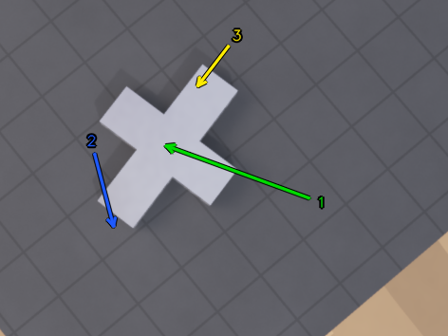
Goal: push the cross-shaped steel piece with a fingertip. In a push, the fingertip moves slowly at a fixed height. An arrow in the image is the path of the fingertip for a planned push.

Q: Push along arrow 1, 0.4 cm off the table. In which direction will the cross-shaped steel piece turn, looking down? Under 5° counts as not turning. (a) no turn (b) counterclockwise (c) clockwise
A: a
